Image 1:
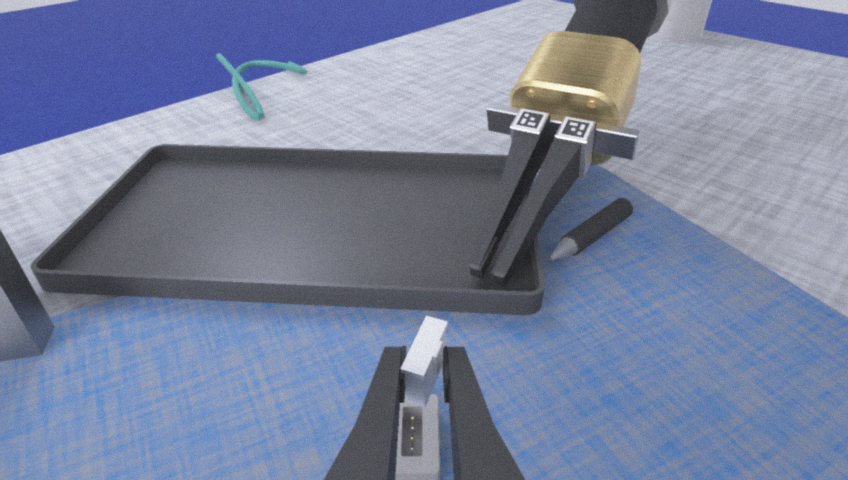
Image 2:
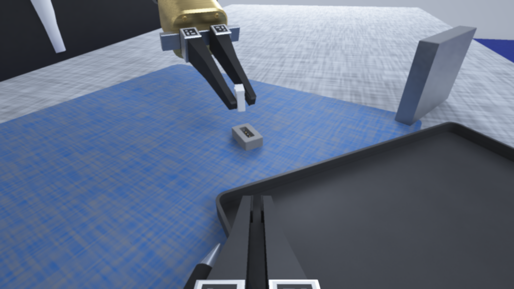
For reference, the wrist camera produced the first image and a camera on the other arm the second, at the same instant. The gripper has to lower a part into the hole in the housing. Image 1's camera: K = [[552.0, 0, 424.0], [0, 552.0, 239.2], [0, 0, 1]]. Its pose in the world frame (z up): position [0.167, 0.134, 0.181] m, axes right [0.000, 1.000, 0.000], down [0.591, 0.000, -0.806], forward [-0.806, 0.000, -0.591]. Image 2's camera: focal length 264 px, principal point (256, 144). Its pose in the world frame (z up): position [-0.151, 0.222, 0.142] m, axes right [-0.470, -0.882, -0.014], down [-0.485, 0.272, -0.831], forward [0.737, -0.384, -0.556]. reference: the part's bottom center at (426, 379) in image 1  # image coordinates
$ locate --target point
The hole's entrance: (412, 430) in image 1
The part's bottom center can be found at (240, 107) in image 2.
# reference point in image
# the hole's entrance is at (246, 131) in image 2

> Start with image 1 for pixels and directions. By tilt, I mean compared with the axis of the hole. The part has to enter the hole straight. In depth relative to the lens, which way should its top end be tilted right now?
Away from the lens

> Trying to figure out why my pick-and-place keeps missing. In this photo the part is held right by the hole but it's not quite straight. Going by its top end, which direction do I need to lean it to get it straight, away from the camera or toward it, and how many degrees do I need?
Away from the camera, 5.8°

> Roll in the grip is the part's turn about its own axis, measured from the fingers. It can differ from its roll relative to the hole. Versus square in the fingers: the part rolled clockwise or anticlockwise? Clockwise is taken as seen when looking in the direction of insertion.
Clockwise

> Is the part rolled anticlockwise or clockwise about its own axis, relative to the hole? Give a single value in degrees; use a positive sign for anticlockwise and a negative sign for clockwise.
-20.7

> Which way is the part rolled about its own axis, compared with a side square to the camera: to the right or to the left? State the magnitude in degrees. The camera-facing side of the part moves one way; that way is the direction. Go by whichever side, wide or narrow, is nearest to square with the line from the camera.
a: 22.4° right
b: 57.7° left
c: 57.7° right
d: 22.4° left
d

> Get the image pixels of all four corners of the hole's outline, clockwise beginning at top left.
(402, 406), (422, 406), (422, 456), (400, 456)

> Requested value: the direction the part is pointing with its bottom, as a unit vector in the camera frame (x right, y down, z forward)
[0.02, 0.74, 0.67]

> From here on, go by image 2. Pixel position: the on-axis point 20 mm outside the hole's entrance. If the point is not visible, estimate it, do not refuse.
(246, 113)

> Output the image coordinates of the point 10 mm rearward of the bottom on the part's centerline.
(240, 97)

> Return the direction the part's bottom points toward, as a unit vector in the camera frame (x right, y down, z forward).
[0.04, 0.88, 0.47]

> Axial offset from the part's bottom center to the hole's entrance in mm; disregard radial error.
27.0 mm

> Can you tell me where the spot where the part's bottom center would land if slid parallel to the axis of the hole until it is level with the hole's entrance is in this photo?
(242, 133)

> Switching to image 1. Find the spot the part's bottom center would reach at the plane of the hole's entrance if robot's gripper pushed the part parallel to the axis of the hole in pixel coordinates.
(426, 429)
